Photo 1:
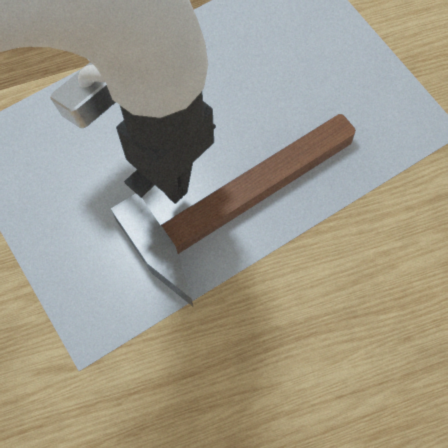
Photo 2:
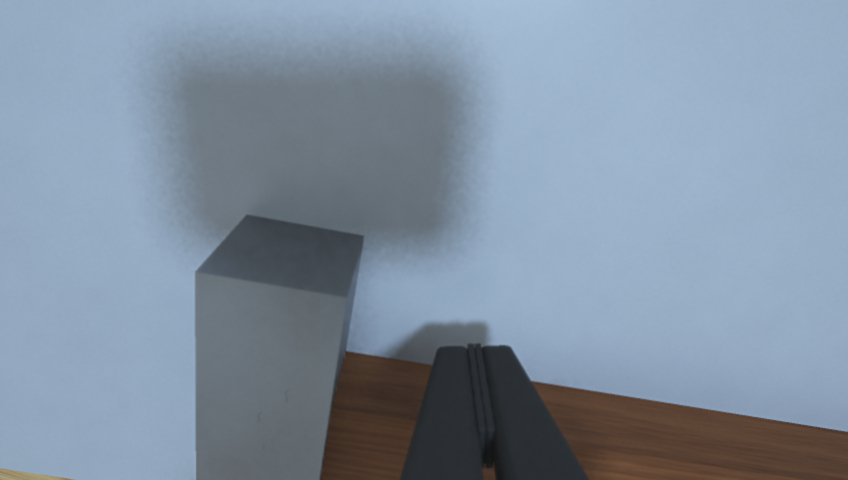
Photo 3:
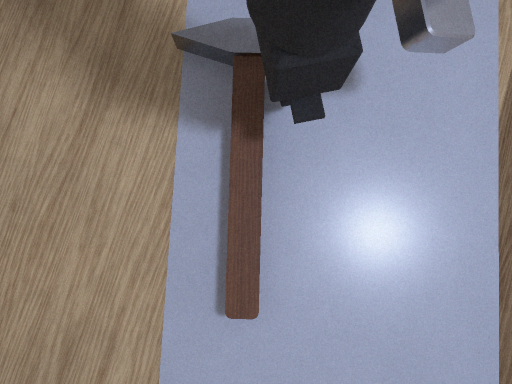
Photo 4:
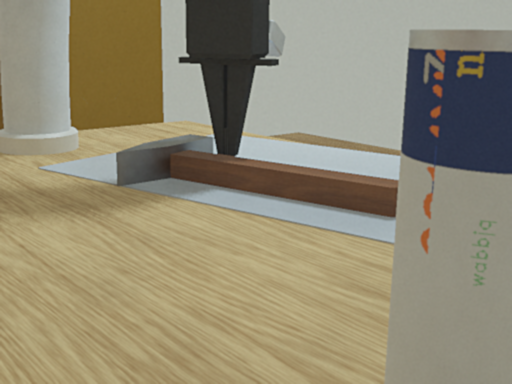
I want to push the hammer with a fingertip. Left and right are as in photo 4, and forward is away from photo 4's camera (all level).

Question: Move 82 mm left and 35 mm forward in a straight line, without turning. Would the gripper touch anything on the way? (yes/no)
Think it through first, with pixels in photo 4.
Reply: Path of the gripper's tip: (227, 155) to (148, 148)
Height above the table: 18 mm to 18 mm
After 22 mm, a finger hits the hammer at (199, 139).
Answer: yes
